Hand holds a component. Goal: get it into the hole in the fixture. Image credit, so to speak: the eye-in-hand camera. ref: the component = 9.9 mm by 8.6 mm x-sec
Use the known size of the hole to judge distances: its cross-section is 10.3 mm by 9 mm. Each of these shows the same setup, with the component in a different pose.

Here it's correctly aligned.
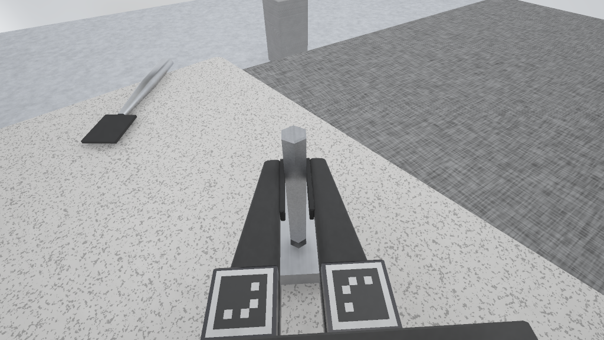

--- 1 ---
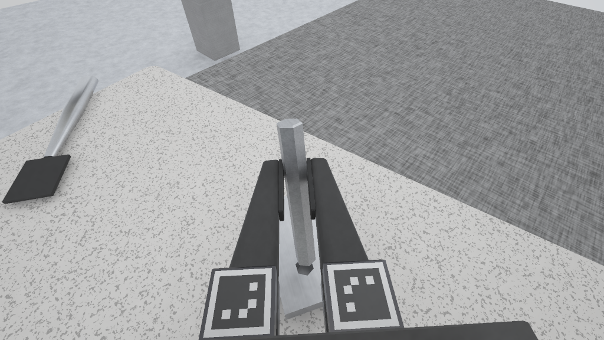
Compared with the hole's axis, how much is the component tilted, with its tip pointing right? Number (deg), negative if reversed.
+6.9
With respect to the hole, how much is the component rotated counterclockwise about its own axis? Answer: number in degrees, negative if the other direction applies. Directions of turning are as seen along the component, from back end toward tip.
+1.3
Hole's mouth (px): [304, 266]
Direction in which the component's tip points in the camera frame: [0.09, 0.86, 0.50]

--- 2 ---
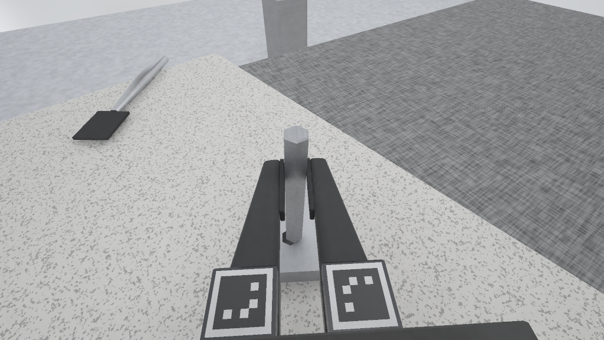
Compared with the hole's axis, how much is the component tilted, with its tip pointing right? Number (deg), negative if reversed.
-2.5
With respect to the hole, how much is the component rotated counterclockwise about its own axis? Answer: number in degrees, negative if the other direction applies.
0.0
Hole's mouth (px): [290, 237]
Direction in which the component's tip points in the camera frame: [-0.03, 0.68, 0.74]

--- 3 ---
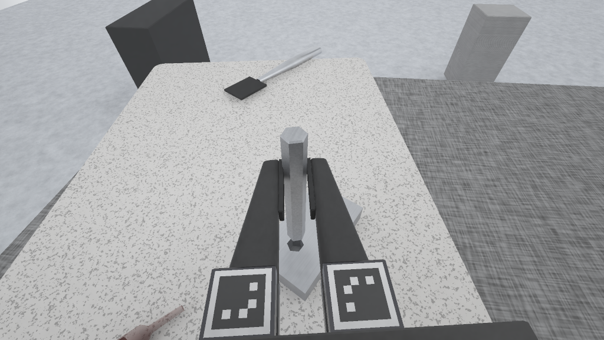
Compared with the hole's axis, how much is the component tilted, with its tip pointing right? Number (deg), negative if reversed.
-0.8
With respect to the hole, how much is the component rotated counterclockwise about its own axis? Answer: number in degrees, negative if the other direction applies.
+15.7
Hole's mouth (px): [295, 244]
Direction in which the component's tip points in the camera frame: [-0.01, 0.67, 0.75]

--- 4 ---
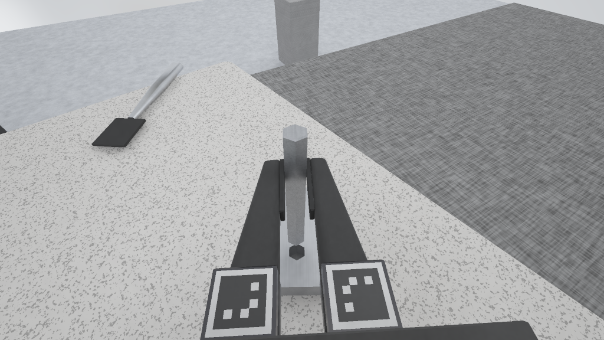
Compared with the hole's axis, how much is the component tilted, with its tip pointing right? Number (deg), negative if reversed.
-1.5
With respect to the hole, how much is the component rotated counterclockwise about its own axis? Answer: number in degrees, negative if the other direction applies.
+2.4
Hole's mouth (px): [296, 251]
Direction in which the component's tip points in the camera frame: [-0.01, 0.70, 0.71]

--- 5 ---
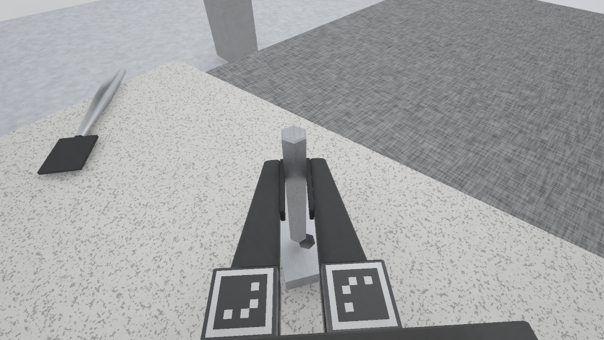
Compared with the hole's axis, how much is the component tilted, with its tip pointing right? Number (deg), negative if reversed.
+0.5
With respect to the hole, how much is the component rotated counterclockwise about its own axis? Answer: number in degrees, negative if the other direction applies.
-11.2
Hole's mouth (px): [306, 241]
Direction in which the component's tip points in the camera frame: [0.01, 0.68, 0.74]

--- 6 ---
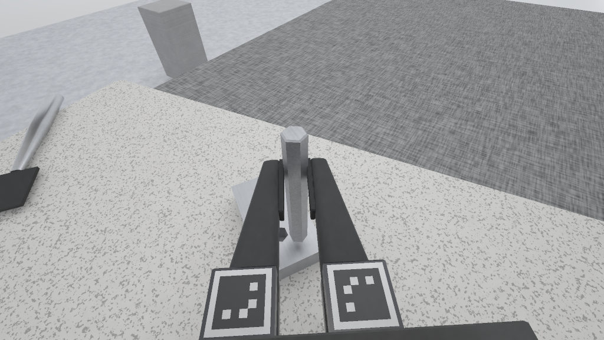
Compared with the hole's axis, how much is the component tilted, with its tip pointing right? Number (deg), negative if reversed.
-0.5
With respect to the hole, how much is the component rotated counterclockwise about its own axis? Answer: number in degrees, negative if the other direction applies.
0.0
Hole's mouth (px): [279, 234]
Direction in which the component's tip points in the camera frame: [0.01, 0.68, 0.74]

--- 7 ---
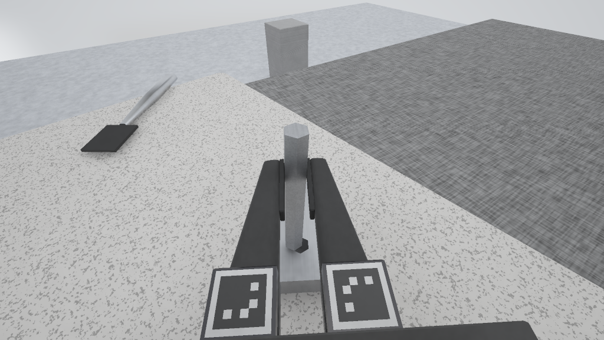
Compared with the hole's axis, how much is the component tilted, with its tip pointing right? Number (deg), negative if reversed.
-3.0
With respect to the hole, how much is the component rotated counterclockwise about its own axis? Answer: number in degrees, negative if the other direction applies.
+3.4
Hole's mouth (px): [300, 244]
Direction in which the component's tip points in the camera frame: [-0.04, 0.74, 0.67]
